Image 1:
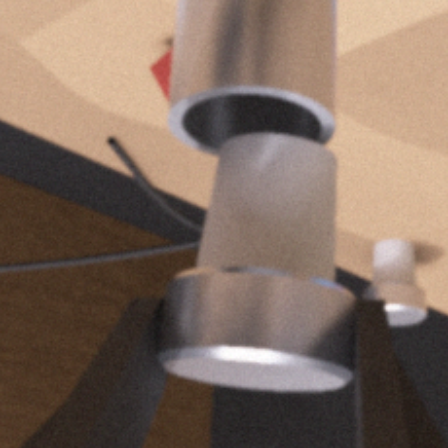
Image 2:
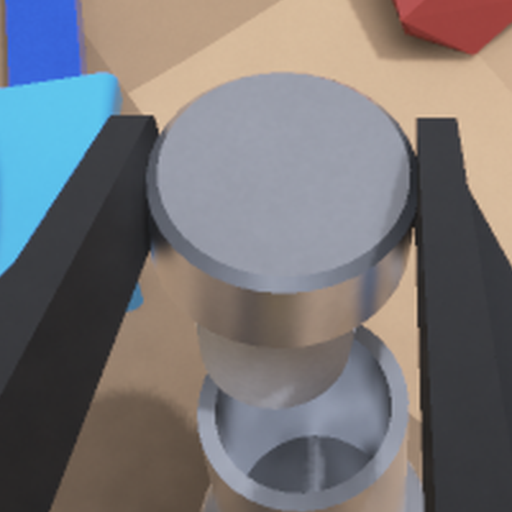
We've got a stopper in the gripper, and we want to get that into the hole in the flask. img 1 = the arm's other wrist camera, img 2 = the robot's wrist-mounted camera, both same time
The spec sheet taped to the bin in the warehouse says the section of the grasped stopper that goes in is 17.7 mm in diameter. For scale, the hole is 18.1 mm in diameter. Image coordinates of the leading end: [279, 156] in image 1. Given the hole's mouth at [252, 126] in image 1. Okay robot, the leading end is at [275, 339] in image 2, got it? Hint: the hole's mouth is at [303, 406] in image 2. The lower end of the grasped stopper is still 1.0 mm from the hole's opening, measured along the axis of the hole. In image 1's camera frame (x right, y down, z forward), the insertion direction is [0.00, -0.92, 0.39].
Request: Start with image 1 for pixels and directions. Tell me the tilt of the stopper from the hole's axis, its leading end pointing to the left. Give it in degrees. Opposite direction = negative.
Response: -4
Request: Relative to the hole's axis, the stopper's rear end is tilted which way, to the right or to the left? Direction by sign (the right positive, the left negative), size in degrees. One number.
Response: -4
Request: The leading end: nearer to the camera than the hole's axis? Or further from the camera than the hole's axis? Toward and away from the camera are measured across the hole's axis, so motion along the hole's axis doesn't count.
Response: further
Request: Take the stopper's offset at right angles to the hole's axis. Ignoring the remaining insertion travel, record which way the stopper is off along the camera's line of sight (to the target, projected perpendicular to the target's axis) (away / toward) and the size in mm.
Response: Away, 7 mm
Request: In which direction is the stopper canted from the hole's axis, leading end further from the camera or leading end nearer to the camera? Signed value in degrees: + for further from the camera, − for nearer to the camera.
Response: -4
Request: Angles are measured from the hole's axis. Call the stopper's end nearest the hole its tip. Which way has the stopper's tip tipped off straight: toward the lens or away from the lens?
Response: Toward the lens, by 4°.
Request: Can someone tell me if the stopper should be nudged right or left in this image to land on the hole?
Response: It should be nudged left.
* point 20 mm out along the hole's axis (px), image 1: [245, 273]
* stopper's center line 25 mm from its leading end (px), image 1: [258, 339]
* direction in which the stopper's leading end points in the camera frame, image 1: [0.08, -0.94, 0.32]
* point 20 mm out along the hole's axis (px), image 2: [294, 313]
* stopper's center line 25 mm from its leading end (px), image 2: [283, 198]
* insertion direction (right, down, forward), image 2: [-0.02, 0.65, 0.76]
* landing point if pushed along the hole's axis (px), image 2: [276, 343]
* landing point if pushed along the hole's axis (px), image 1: [279, 149]
